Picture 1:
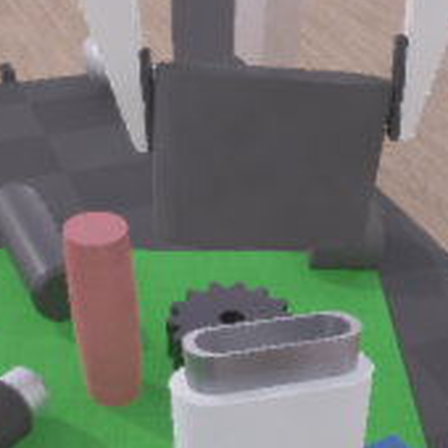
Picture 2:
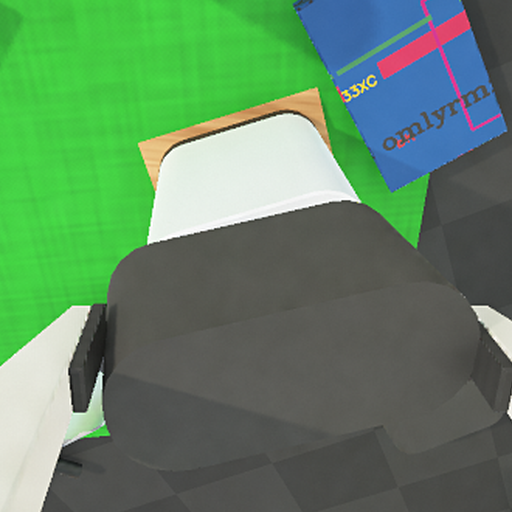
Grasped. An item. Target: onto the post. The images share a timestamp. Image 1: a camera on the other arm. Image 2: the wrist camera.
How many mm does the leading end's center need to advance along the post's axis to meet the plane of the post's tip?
19.0 mm

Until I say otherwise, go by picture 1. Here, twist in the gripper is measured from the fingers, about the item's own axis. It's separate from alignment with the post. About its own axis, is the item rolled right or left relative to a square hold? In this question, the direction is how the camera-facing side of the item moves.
right

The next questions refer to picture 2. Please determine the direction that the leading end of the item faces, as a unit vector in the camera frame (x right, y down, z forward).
[-0.12, -0.44, 0.89]

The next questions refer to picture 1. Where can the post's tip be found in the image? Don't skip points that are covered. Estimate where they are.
(273, 333)

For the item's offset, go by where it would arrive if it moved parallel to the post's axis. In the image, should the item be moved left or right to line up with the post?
Right

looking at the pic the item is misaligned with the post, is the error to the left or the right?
to the left

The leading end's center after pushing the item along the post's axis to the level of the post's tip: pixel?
(258, 314)

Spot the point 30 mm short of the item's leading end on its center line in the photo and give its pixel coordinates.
(275, 78)

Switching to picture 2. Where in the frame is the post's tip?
(260, 280)

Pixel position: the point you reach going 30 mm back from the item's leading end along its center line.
(292, 376)

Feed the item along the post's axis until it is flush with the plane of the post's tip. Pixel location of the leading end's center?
(245, 232)

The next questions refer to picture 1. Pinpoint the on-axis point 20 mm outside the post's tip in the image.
(275, 245)

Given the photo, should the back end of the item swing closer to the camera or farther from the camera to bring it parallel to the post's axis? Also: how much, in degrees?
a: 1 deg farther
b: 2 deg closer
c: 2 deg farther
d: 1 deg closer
b

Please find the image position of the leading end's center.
(259, 234)

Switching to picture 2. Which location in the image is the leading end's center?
(251, 277)

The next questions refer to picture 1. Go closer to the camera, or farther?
Closer.

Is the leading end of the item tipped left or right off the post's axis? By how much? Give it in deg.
left, 6 deg

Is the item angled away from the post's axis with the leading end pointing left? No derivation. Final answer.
yes

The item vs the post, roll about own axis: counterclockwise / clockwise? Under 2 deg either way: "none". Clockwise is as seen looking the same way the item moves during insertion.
clockwise

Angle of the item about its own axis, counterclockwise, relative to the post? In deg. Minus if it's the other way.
-6
